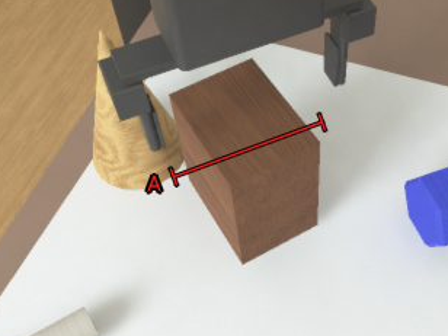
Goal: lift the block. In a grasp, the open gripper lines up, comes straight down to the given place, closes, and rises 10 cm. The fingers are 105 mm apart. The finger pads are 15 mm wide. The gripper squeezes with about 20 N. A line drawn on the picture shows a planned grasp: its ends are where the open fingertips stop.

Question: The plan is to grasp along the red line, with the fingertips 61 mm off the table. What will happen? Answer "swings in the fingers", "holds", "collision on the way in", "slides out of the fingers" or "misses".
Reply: holds
